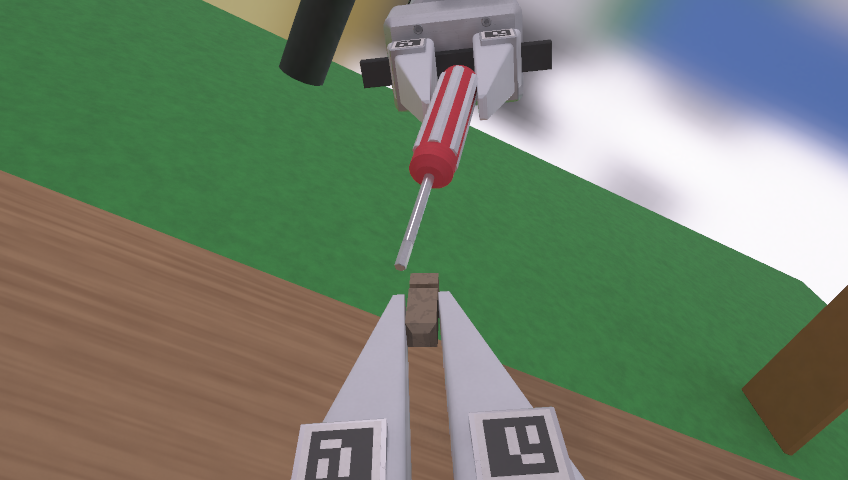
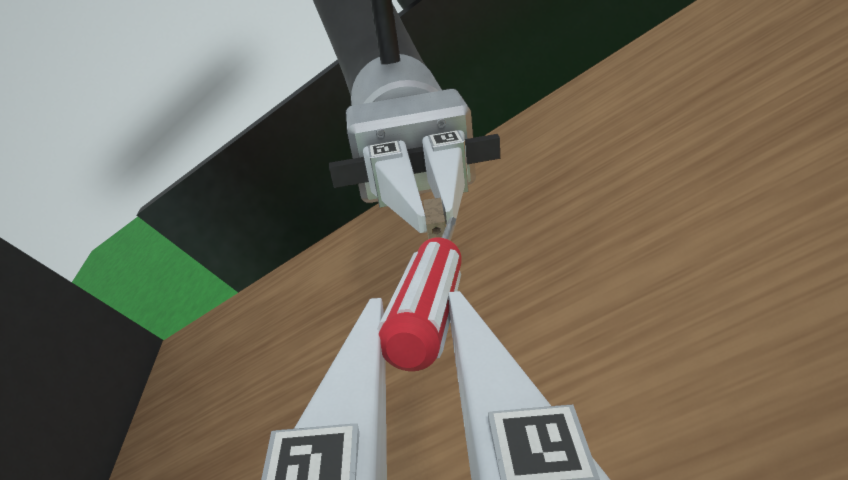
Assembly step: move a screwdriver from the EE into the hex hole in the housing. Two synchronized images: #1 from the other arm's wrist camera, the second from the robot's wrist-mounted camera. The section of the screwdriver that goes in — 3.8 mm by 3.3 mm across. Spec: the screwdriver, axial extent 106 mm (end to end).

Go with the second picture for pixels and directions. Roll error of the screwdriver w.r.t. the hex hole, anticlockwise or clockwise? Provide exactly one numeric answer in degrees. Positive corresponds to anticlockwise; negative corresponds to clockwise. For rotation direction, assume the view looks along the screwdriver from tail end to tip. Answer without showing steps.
-6

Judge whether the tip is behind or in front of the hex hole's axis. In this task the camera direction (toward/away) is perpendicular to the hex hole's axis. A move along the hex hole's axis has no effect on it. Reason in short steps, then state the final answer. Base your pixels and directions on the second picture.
The second picture: tip at [452, 220], hex hole at [436, 231]
The first picture: tip at [399, 267], hex hole at [425, 283]
Let g be the gap along the axis, d the offset away from the second picture's camera, and s the offset to the right in the second picture
s ≈ 7.7 mm
In the second picture it looks -3.5 mm out along the axis: 0.53 g + 0.85 d - 0.03 s = -3.5
In the first picture it looks 4.3 mm out along the axis: 0.63 g - 0.77 d - 0.05 s = 4.3
Solving: g = 1.6 mm, d = -4.8 mm
So: in front

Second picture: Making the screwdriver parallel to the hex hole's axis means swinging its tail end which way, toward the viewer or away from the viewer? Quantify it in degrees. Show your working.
Tip at [452, 220]
50 mm back along its center line: [437, 264]
If it were straight, that would be at [467, 291]
The difference has a component of 27.7 px toward the viewer
At about 2.28 px/mm, that's 27.7 / 2.28 = 12.1 mm
Its tail end leans asin(12.1 / 50) = 14° that way, so its tip points away from the viewer
So: away, 14°

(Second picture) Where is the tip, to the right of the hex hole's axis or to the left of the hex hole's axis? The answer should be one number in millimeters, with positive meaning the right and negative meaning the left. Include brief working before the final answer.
Tip at [452, 220], hex hole at [436, 231]
Gap along the axis ≈ 1.5 mm
Pushed straight in, it lands at [452, 218]
Its miss has a component of 17.7 px to the right
Scale that way ≈ 2.28 px/mm
Offset = 17.7 / 2.28 = 7.8 mm
So: +7.8

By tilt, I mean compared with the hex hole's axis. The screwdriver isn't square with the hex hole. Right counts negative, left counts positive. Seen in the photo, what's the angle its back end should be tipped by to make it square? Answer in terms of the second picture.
-10°
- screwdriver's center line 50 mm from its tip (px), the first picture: [434, 162]
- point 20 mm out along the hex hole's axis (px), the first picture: [428, 246]
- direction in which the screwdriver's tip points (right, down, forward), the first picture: [-0.22, 0.73, -0.64]
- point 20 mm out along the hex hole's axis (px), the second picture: [440, 256]
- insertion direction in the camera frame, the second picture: [-0.06, -0.53, 0.84]
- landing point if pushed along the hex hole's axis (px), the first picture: [399, 270]

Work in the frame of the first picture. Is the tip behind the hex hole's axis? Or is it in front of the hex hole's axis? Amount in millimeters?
in front, 4.0 mm

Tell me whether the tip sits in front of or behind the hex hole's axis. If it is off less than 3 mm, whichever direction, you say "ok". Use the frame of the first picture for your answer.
in front

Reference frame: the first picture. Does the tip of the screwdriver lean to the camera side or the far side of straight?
It leans to the far side, by 15°.

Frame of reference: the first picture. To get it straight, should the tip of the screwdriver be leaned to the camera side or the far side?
Lean it 15° to the camera side.
